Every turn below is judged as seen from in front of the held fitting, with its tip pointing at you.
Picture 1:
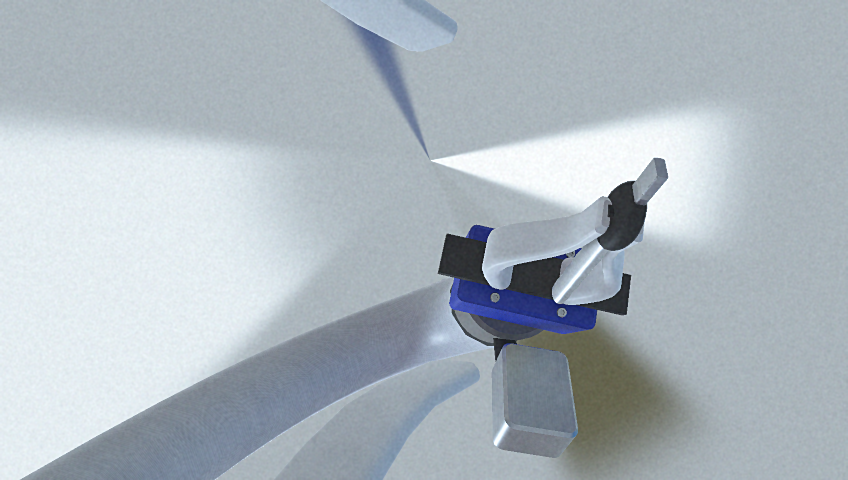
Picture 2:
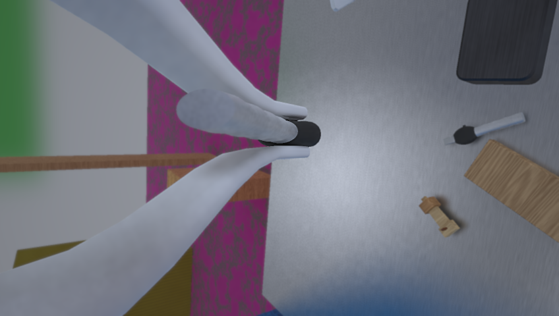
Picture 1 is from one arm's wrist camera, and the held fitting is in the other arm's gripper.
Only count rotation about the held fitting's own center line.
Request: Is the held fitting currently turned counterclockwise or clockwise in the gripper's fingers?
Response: Counterclockwise
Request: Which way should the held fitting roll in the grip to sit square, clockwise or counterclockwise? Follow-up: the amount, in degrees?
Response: Clockwise, 4.7°
